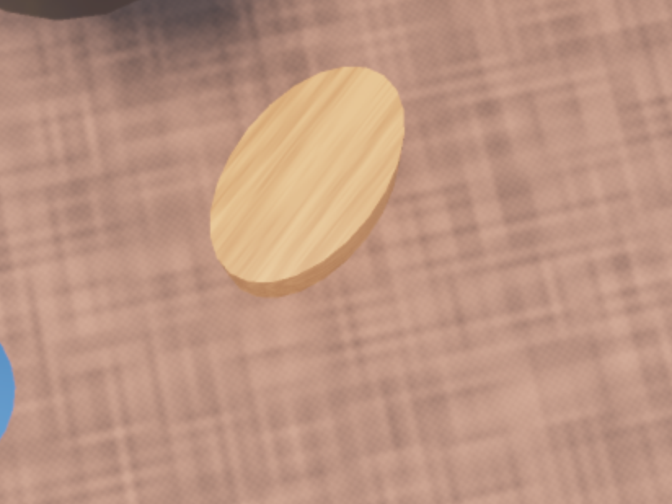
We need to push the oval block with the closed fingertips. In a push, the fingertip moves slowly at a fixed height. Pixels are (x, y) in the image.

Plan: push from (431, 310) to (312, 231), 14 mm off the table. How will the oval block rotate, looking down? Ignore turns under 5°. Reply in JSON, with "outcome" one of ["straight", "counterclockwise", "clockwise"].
{"outcome": "clockwise"}
